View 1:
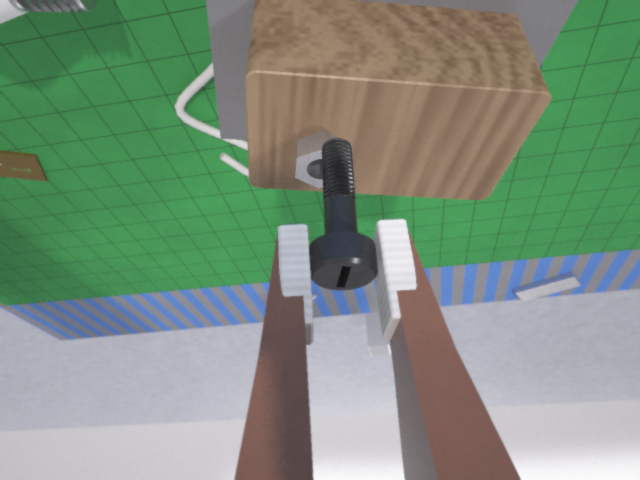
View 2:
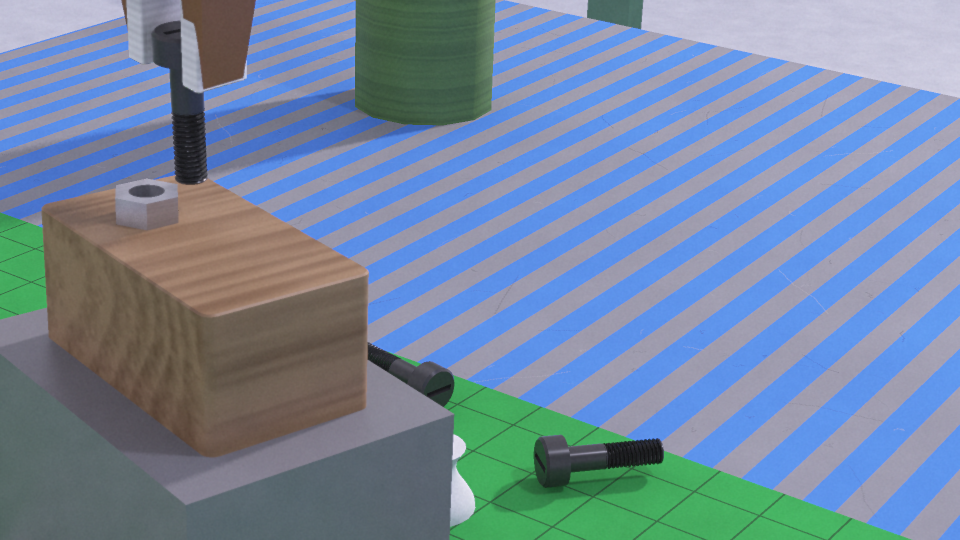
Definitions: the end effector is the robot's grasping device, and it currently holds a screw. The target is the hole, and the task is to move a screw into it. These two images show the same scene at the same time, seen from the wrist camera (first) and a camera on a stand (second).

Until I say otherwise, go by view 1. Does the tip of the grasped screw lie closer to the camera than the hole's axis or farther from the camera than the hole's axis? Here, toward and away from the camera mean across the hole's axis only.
closer

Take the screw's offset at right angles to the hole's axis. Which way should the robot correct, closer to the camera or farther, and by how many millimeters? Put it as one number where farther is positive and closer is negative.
+10.2 mm

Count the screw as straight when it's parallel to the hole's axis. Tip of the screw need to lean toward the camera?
No

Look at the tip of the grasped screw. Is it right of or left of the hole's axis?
right

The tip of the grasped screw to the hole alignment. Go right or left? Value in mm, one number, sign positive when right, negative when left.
-4.1
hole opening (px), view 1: (321, 169)
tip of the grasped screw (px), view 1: (336, 147)
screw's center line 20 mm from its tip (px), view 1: (339, 211)
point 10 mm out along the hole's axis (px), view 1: (322, 197)
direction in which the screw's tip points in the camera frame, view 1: [-0.01, -0.85, 0.52]
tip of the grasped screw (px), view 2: (191, 179)
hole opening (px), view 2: (146, 191)
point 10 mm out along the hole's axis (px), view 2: (145, 151)
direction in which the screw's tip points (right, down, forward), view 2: [-0.02, 0.90, 0.43]
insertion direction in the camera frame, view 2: [-0.04, 0.92, 0.40]
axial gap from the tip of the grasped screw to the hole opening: 1.7 mm
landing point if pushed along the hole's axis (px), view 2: (191, 185)
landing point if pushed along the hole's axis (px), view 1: (336, 142)

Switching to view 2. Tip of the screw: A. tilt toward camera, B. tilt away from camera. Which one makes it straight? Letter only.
A

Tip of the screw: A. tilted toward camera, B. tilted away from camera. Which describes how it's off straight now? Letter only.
B
